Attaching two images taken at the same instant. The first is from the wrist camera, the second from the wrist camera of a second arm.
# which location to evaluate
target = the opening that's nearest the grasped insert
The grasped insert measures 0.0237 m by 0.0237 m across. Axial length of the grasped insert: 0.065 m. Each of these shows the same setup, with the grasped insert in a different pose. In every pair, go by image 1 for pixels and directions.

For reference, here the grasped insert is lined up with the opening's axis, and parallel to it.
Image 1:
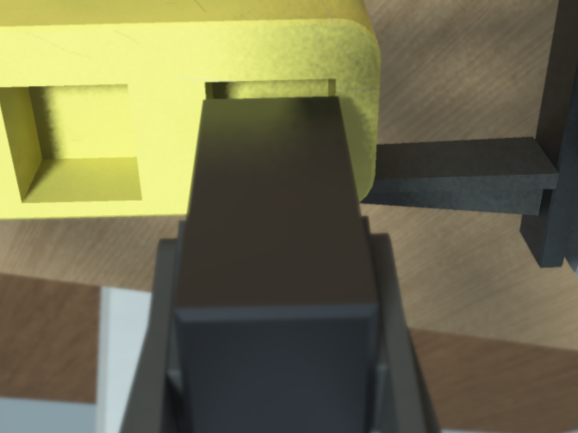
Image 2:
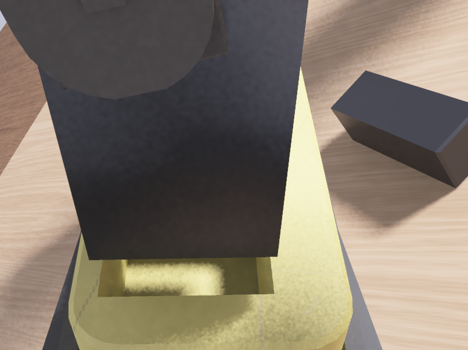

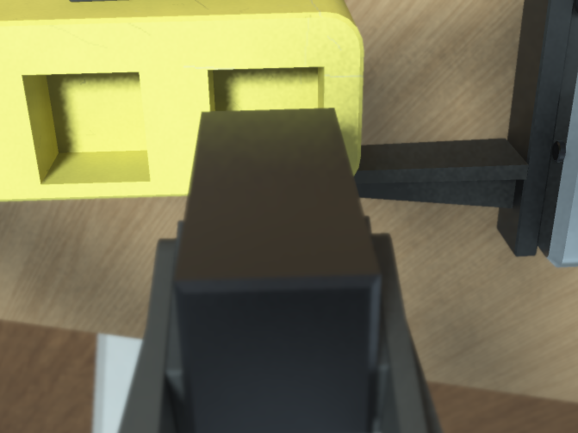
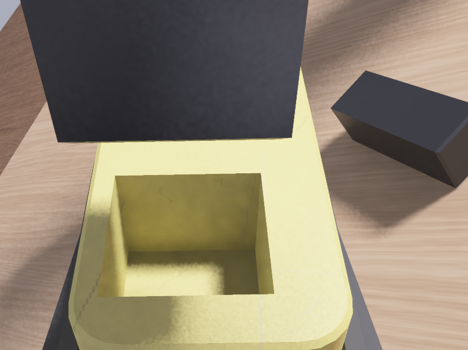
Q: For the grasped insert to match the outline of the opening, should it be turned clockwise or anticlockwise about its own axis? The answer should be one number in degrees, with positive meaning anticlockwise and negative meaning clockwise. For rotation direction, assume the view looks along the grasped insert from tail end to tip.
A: 0
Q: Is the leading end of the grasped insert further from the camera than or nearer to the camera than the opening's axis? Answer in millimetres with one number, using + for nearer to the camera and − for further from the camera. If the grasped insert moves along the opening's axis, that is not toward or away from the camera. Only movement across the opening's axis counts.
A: 0.0
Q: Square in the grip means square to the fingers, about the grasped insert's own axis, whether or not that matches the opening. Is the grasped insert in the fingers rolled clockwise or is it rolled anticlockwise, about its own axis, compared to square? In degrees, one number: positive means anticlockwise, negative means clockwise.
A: 0
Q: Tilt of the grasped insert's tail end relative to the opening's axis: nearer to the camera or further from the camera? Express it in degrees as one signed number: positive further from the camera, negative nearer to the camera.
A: 0
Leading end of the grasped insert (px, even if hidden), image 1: [269, 170]
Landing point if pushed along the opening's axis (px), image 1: [267, 124]

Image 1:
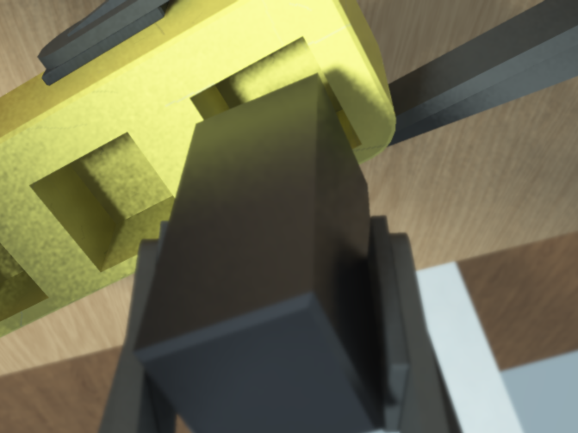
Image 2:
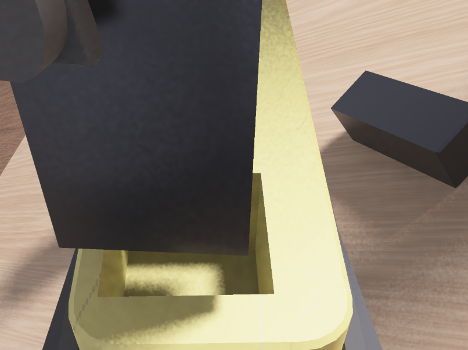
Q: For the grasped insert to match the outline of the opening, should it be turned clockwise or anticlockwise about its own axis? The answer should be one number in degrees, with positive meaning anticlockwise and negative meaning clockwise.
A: +5
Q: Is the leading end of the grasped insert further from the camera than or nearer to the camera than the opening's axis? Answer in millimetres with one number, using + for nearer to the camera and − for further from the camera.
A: -2.4
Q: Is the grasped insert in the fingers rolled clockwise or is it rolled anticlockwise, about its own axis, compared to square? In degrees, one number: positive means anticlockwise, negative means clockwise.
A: +24
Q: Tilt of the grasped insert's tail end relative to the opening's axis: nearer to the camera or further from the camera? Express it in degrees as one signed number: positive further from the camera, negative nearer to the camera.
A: +1
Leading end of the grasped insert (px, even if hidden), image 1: [283, 151]
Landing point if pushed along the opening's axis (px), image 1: [284, 133]

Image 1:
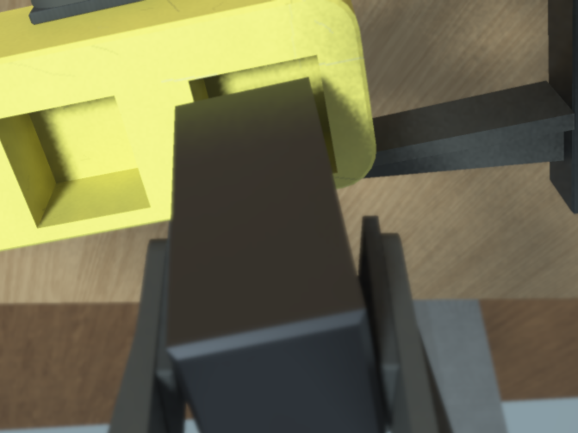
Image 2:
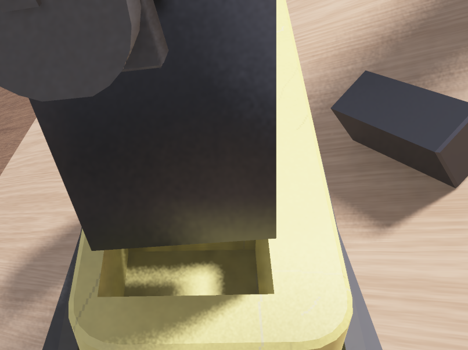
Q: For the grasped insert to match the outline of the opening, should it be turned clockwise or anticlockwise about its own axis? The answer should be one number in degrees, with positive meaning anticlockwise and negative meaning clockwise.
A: 0
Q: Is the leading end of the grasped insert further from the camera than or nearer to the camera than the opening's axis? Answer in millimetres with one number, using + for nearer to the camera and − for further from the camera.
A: -0.4
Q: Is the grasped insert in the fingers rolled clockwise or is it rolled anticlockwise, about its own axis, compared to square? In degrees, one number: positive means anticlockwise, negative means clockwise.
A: +10
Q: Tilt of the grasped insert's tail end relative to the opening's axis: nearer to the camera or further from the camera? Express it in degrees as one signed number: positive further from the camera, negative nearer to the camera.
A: +4
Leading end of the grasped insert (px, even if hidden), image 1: [255, 147]
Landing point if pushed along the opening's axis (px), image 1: [255, 130]

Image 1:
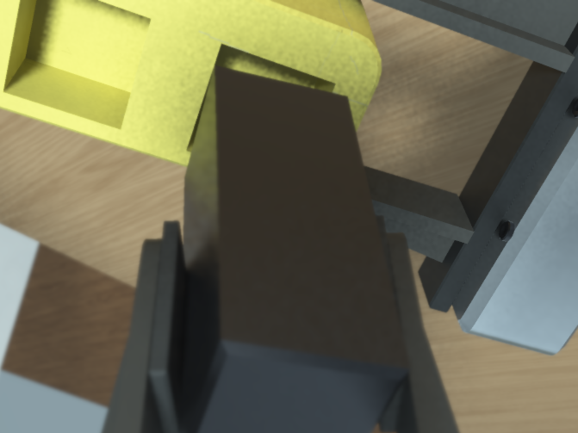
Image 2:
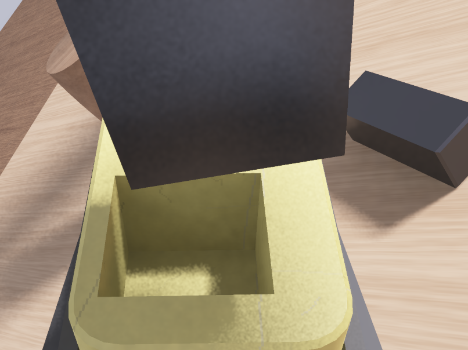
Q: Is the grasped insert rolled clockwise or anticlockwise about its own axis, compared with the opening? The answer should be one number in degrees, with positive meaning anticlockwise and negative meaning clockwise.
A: +4
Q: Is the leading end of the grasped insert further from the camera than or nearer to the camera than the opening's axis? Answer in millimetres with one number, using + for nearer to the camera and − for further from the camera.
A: +5.8
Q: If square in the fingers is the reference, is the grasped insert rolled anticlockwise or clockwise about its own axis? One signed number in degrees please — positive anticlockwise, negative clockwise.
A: -18
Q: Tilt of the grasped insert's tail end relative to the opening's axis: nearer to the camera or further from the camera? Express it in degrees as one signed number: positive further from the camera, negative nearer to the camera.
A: +9
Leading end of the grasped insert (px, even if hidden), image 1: [263, 135]
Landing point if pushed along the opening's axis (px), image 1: [262, 90]
